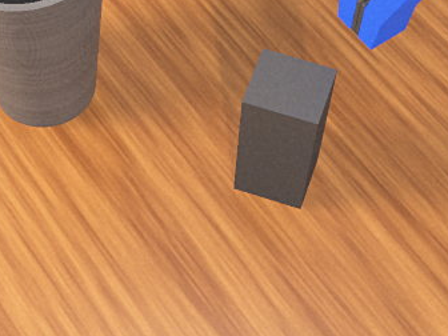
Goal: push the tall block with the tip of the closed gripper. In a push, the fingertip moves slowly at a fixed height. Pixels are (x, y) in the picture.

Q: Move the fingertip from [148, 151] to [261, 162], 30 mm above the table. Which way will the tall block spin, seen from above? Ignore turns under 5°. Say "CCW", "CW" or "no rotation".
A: CCW
